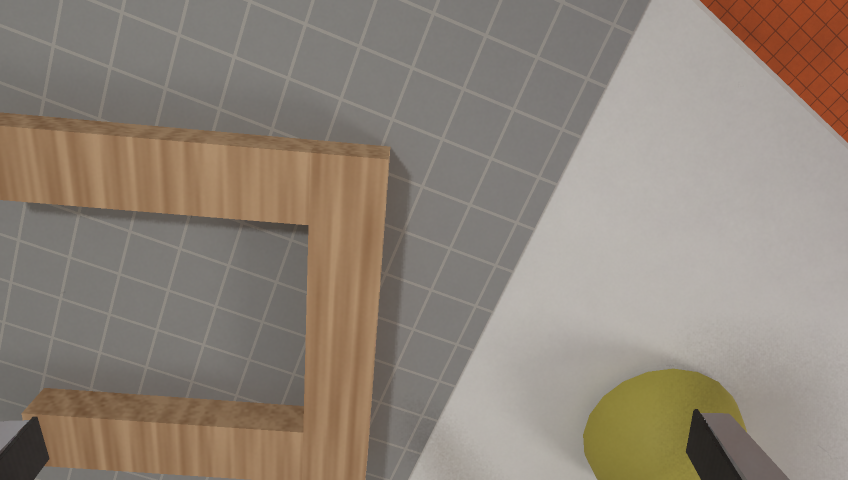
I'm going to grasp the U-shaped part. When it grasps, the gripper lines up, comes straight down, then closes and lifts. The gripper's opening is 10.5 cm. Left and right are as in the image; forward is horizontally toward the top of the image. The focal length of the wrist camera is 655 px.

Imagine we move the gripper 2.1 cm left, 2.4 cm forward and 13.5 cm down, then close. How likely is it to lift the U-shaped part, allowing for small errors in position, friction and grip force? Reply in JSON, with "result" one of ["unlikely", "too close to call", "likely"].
{"result": "unlikely"}

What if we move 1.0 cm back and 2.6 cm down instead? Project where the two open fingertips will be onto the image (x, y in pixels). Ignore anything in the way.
[121, 393] and [633, 388]

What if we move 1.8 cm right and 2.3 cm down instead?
[197, 358] and [734, 352]

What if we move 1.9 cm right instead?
[160, 436] and [804, 429]

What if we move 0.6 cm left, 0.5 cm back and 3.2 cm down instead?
[101, 355] and [600, 350]
